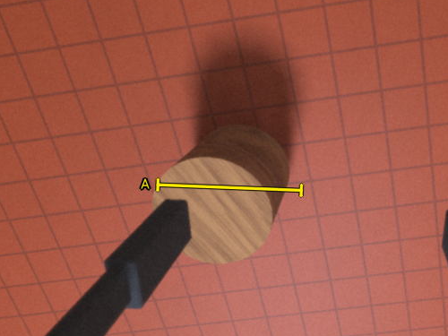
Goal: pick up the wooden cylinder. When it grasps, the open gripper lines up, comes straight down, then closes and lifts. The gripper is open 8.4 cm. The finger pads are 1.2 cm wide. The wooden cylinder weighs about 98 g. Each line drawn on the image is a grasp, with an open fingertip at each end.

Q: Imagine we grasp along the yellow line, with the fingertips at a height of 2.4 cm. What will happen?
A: It's held firmly, and lifts cleanly.
